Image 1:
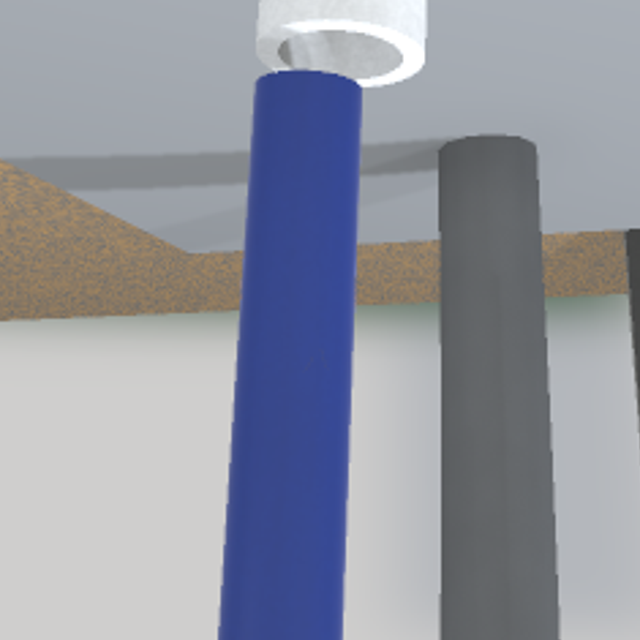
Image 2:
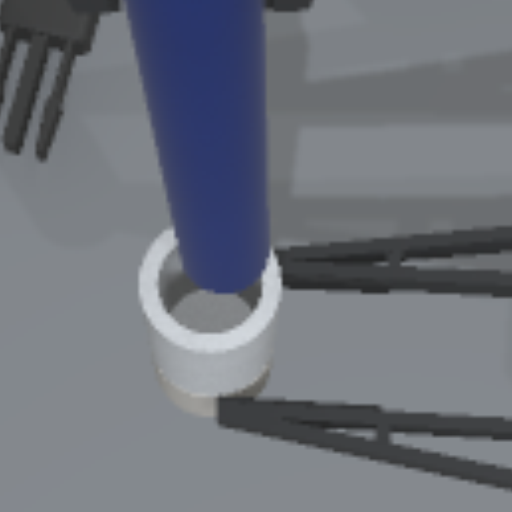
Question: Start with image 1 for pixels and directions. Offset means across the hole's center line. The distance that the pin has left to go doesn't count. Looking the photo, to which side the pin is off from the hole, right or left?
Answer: Left
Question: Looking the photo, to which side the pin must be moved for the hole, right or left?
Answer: Right
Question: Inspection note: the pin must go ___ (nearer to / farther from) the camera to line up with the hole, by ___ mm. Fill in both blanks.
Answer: Farther from, 1.4 mm
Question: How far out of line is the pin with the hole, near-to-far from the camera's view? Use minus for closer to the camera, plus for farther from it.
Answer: -1.4 mm
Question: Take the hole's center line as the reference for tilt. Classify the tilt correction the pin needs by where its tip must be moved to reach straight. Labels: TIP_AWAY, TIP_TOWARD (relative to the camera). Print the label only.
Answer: TIP_AWAY
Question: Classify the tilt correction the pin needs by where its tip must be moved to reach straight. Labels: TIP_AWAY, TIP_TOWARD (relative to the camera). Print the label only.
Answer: TIP_AWAY
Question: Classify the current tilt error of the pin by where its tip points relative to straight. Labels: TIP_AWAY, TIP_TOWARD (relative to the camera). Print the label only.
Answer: TIP_TOWARD
